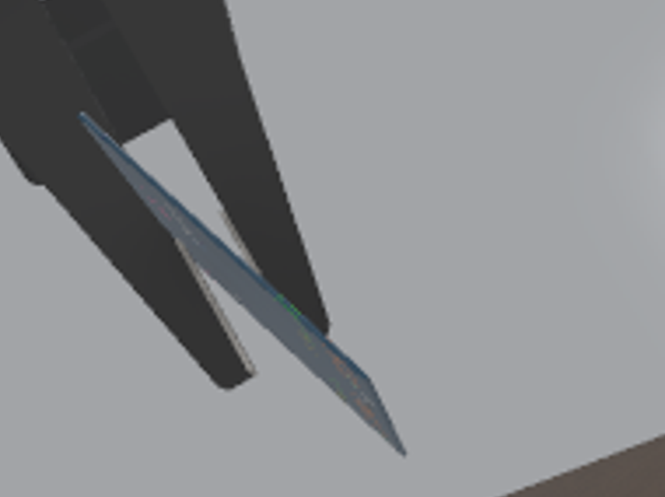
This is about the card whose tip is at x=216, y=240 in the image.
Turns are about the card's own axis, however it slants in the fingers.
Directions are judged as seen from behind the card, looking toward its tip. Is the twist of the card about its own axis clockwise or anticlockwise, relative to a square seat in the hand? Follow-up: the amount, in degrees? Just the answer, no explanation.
17° clockwise

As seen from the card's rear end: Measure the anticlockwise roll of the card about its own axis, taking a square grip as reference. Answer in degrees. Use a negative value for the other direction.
-17

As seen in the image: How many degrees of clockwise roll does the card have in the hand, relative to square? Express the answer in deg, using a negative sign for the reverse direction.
-17

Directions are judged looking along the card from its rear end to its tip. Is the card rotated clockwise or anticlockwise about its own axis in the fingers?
clockwise
